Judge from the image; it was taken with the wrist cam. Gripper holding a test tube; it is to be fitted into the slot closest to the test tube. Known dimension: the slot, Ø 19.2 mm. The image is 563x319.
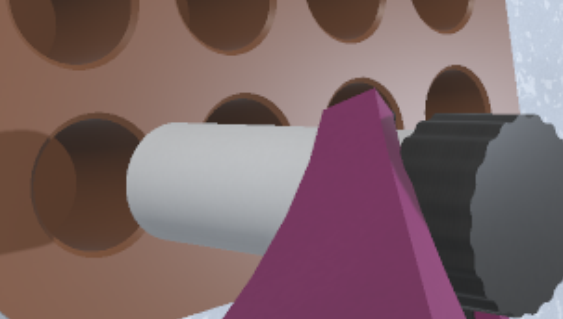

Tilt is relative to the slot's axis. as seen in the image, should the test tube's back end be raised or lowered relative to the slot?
it should be raised.
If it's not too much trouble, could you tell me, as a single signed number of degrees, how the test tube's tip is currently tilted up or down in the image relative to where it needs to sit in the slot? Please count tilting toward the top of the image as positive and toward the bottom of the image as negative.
+4°
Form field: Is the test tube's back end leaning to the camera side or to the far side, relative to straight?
The back end leans 5° to the far side.
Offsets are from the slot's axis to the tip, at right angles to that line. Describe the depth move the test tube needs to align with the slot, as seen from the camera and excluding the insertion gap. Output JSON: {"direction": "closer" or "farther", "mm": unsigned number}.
{"direction": "closer", "mm": 4}
